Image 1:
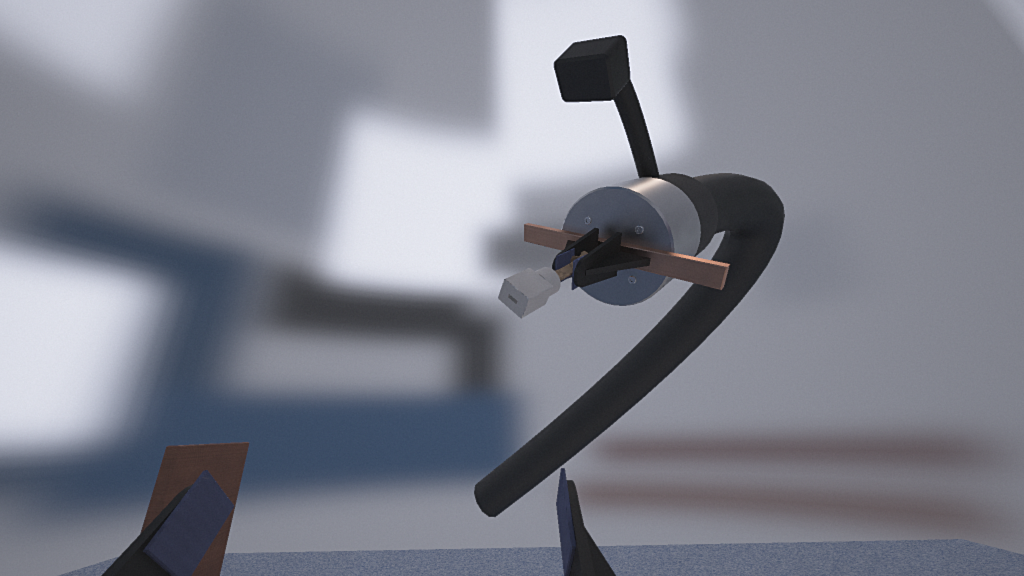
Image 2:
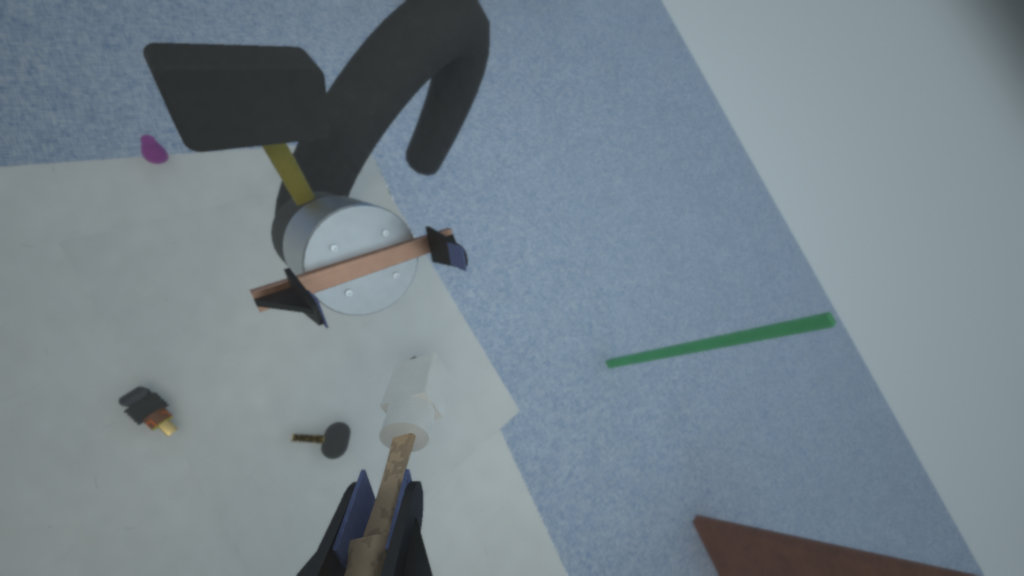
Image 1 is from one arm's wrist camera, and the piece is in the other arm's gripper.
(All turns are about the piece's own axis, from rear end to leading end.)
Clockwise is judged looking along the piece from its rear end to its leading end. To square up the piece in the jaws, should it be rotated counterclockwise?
No
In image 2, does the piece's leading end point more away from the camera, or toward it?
Away
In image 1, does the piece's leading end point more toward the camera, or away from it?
Toward
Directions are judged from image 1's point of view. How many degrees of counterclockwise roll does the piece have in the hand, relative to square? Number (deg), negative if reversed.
-22
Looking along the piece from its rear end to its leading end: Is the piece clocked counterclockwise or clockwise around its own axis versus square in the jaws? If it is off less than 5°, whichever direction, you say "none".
Counterclockwise
